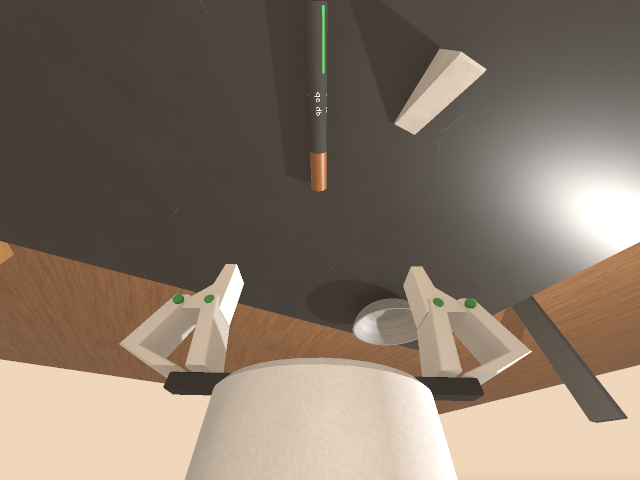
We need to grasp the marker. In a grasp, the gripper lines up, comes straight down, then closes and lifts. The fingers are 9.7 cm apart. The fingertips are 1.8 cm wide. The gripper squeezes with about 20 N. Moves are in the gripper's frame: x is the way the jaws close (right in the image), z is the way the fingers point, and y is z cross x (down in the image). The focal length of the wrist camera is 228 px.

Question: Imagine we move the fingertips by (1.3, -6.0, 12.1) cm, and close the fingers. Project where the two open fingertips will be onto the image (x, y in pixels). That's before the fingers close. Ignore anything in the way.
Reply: (281, 108) and (403, 108)

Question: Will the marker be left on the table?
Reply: Yes.

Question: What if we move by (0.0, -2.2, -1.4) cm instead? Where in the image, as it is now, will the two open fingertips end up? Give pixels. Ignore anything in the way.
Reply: (221, 267) and (426, 270)

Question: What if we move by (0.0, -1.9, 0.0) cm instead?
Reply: (231, 250) and (416, 253)

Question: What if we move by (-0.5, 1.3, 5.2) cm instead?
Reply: (255, 233) and (378, 235)

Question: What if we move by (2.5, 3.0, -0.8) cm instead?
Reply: (286, 313) and (437, 316)
